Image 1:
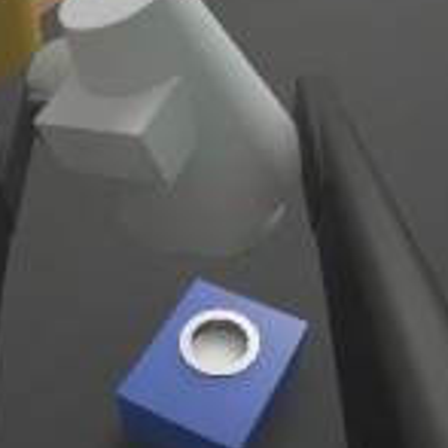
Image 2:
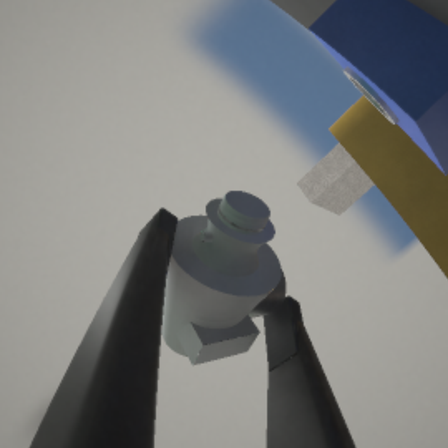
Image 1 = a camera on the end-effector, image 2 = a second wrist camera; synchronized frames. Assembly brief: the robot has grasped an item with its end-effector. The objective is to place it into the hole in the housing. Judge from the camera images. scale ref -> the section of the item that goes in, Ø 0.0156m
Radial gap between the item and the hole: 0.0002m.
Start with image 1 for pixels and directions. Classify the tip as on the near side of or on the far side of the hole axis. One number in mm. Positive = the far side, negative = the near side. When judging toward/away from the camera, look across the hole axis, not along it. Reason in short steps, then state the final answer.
Image 1: tip at (238, 229), hole at (219, 341)
Image 2: tip at (247, 203), hole at (369, 97)
Let g be the gap along the axis, d the offset away from image 1's camera, and s the offset to the right in image 1
s ≈ 2.7 mm
In image 1 it looks 25.2 mm out along the axis: 0.53 g + 0.85 d - 0.01 s = 25.2
In image 2 it looks 48.0 mm out along the axis: 1.0 g + 0.06 d - 0.03 s = 48.0
Solving: g = 48.1 mm, d = -0.3 mm
Answer: -0.3
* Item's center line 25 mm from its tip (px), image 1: (199, 153)
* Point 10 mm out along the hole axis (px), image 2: (344, 121)
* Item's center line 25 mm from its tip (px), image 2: (220, 263)
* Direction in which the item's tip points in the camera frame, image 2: [0.35, -0.80, -0.49]
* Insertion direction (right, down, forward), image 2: [0.66, -0.64, -0.38]
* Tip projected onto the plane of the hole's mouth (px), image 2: (364, 91)
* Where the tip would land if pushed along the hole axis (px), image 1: (229, 343)
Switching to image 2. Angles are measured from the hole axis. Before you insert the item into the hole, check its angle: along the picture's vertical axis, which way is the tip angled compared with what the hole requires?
Up
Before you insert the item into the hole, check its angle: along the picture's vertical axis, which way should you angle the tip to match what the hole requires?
Down
